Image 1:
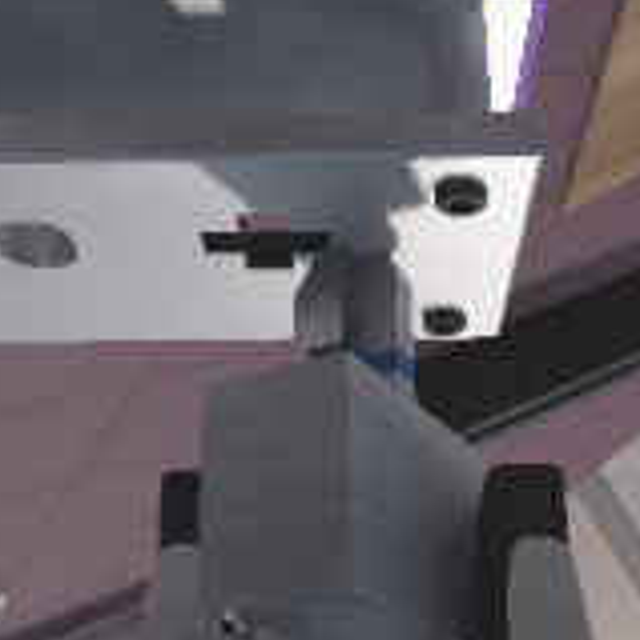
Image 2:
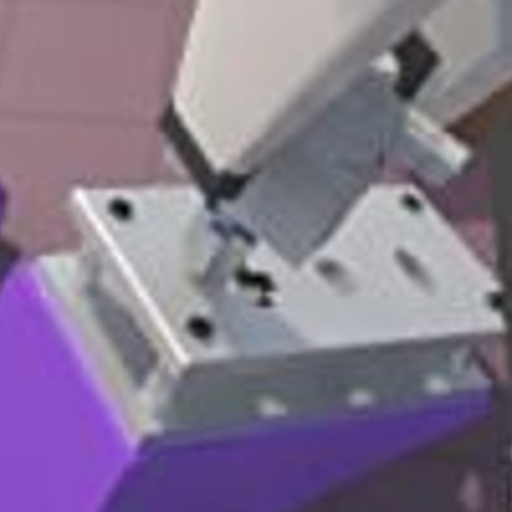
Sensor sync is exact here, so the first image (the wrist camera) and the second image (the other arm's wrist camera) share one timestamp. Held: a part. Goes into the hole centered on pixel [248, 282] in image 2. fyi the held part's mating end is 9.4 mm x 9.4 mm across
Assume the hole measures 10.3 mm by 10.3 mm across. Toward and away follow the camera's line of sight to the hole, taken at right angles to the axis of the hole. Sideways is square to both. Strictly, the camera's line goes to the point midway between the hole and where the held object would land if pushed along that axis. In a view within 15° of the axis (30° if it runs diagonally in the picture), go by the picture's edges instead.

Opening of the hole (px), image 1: (266, 242)
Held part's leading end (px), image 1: (352, 265)
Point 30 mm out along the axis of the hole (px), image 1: (261, 608)
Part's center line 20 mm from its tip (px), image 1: (355, 491)
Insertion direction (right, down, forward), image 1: [-0.01, -0.96, 0.30]
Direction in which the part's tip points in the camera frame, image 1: [-0.01, -0.93, 0.36]
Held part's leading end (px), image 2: (202, 264)
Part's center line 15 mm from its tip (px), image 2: (249, 194)
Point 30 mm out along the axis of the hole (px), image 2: (342, 129)
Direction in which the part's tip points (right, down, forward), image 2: [-0.43, 0.75, 0.51]
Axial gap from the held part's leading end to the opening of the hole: 0 mm
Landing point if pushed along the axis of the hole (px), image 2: (201, 266)
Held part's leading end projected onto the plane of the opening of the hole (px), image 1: (352, 261)
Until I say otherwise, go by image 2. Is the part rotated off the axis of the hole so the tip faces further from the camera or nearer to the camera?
Further
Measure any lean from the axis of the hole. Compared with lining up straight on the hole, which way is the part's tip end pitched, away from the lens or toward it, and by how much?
Away from the lens, 3°
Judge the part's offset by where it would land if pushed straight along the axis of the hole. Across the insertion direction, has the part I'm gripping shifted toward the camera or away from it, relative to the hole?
It has shifted toward the camera.
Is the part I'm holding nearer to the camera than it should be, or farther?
It's nearer than it should be.
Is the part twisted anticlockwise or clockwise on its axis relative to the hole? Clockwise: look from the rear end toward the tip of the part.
Anticlockwise
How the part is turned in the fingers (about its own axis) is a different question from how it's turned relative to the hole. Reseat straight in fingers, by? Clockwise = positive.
+27°
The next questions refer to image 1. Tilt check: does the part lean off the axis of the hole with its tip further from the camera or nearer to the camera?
Further
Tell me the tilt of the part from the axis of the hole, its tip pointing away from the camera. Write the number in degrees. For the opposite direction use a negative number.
4
